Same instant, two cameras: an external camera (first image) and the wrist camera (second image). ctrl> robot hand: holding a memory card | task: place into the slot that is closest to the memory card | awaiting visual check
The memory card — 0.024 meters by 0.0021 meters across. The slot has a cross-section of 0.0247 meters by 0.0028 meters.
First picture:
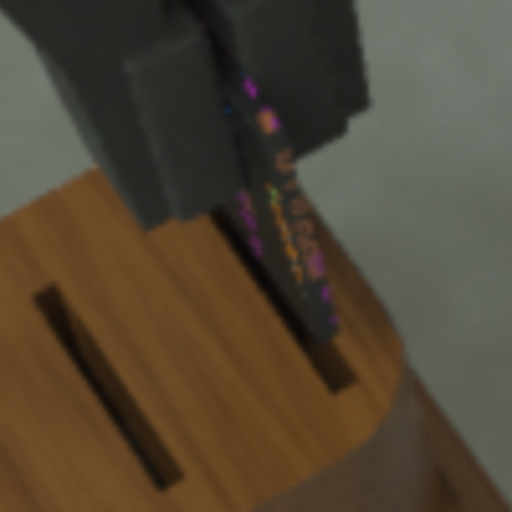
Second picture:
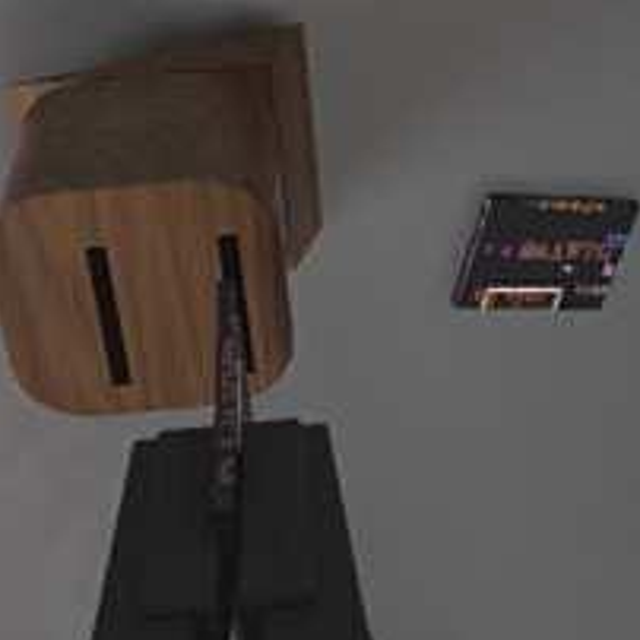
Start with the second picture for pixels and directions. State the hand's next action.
It's lined up and straight, so guide it straight in.

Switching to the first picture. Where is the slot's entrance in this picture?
(278,290)

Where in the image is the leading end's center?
(263,245)

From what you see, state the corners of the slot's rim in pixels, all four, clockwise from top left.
(197,202), (224,187), (360,380), (332,396)

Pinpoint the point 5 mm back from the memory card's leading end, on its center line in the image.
(254,213)

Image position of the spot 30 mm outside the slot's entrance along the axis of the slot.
(222,99)

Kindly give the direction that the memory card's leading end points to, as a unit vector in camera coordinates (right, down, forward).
[0.24, 0.53, 0.81]

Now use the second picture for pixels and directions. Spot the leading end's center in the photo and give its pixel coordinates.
(236,350)

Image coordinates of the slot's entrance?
(236,306)

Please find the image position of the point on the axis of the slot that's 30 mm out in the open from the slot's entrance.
(236,505)

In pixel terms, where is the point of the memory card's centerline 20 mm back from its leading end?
(235,487)

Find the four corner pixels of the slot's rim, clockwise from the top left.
(216,235), (237,233), (256,373), (236,375)

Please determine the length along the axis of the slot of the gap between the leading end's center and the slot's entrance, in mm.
7.6

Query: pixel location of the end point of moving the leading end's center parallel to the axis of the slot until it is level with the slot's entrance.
(236,307)

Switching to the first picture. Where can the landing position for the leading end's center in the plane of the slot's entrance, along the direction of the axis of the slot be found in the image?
(277,291)
